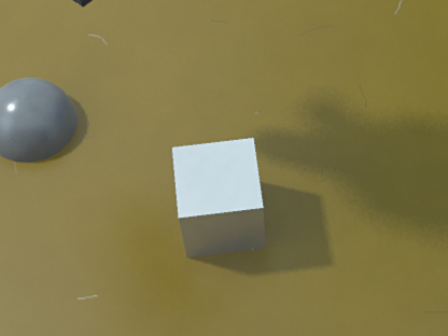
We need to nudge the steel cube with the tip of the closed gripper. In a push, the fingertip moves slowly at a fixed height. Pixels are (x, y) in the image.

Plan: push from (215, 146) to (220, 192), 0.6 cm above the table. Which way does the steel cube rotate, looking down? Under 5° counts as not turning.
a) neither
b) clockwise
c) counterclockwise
a
